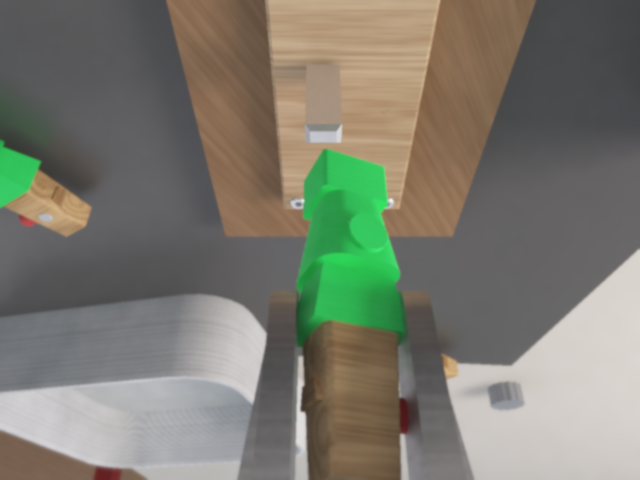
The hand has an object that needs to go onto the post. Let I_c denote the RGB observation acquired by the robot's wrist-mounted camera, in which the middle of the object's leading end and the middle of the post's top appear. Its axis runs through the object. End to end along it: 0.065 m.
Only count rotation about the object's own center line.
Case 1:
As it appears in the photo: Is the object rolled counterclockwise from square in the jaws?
No
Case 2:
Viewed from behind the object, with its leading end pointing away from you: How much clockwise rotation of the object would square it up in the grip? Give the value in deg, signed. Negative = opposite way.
-23
